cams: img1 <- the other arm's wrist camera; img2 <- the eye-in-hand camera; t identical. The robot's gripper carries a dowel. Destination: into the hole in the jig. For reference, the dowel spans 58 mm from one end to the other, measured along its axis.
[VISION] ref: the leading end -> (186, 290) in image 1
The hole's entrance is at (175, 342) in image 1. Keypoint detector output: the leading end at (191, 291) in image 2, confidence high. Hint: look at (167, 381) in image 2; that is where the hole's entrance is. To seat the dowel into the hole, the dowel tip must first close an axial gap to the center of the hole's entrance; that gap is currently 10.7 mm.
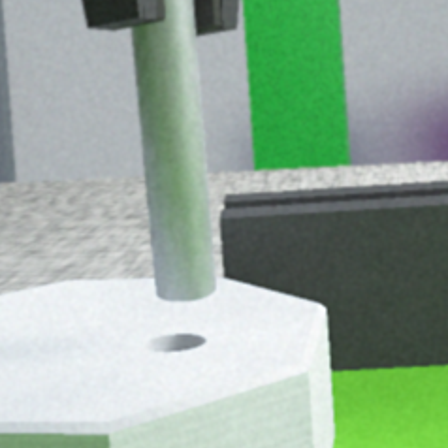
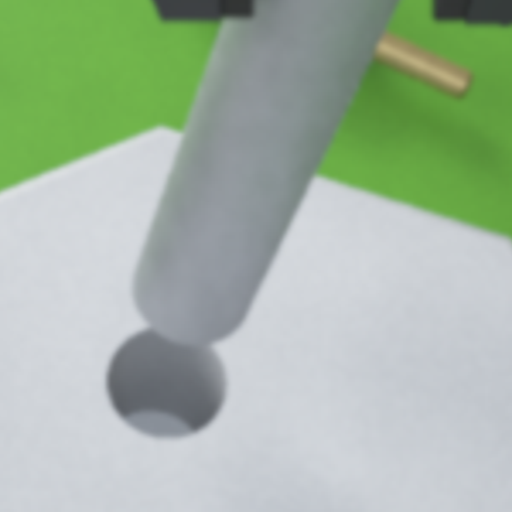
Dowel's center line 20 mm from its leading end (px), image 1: (176, 185)
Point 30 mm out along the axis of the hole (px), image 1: (164, 183)
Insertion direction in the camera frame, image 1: [0.07, 1.00, 0.02]
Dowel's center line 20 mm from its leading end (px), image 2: (239, 175)
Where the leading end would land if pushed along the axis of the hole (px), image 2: (182, 336)
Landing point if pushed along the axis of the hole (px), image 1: (190, 348)

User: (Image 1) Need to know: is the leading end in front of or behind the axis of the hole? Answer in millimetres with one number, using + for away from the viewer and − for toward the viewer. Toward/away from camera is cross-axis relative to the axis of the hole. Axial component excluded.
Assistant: -4.3

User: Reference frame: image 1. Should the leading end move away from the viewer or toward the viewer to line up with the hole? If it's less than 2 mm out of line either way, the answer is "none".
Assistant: Away

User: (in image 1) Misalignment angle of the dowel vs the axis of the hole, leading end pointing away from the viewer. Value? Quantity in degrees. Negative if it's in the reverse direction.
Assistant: 8
